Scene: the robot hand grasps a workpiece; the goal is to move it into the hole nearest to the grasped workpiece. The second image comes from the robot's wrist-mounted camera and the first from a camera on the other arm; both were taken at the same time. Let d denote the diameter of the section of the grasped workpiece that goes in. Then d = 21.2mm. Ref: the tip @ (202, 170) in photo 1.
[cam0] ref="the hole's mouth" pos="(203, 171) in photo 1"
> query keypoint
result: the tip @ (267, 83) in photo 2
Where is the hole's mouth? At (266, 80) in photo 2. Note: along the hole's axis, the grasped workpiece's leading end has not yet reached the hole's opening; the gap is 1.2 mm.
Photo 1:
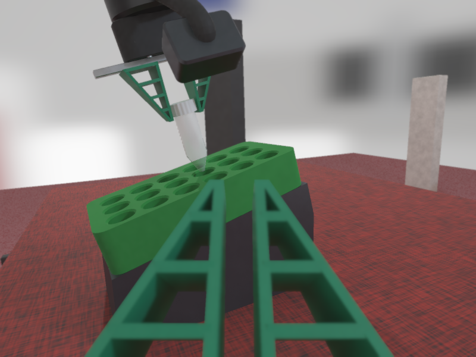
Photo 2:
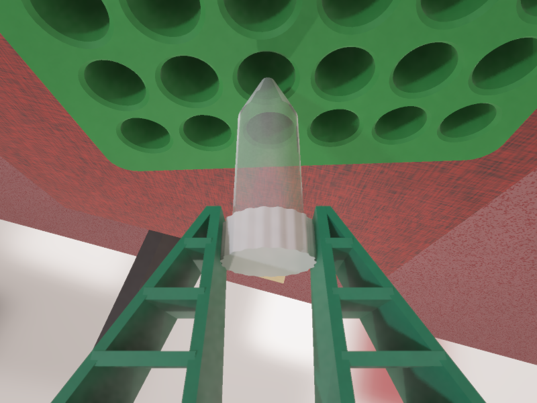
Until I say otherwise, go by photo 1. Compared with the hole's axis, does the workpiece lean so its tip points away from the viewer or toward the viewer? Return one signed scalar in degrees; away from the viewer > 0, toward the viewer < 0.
0.2
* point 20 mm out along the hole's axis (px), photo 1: (197, 153)
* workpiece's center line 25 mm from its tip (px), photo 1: (195, 147)
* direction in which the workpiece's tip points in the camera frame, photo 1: [0.26, 0.91, 0.31]
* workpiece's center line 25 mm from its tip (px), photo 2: (268, 133)
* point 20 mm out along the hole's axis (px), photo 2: (266, 119)
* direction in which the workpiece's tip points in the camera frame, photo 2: [0.00, -0.88, 0.48]
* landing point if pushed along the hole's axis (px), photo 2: (267, 80)
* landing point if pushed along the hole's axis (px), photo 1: (202, 171)

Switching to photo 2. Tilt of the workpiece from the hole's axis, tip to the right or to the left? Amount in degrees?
0.1° left

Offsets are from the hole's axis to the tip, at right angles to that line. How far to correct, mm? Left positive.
0.6 mm

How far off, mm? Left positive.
-0.6 mm
